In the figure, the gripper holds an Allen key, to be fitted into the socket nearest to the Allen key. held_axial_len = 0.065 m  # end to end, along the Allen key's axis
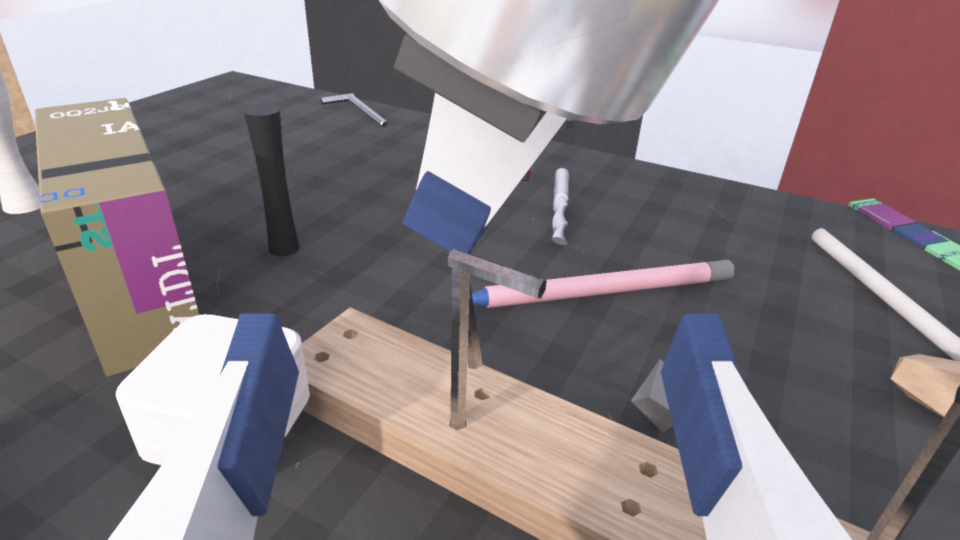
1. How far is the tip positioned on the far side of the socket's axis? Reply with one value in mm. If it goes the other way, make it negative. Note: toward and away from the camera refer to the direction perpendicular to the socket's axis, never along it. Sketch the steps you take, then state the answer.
Tip at [474, 365], socket at [482, 394]
Gap along the axis ≈ 10.5 mm
Pushed straight in, it lands at [473, 390]
Its miss has a component of 3.5 px away from the camera
Scale that way ≈ 2.29 px/mm
Offset = 3.5 / 2.29 = 1.5 mm
=> 1.5
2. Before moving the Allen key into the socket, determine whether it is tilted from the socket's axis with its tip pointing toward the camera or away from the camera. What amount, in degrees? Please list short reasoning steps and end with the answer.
Tip at [474, 365]
10 mm back along its center line: [470, 338]
If it were straight, that would be at [475, 339]
The difference has a component of 1.2 px away from the camera
At about 2.18 px/mm, that's 1.2 / 2.18 = 0.6 mm
Its upper end leans asin(0.6 / 10) = 3° that way, so its tip points toward the camera
=> toward, 3°
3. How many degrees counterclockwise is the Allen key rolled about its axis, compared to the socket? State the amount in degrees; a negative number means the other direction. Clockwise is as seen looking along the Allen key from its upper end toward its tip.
13
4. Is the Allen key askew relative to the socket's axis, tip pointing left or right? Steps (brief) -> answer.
Tip at [474, 365]
10 mm back along its center line: [470, 338]
If it were straight, that would be at [475, 339]
The difference has a component of 5.3 px left
At about 3.39 px/mm, that's 5.3 / 3.39 = 1.6 mm
Its upper end leans asin(1.6 / 10) = 9° that way, so its tip points right
=> right
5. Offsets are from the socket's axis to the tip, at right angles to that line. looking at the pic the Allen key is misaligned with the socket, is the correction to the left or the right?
to the right
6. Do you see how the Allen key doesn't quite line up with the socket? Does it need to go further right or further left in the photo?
It needs to go further right.
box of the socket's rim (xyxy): [474, 388, 490, 400]
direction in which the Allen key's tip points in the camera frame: [0.12, 0.86, 0.49]
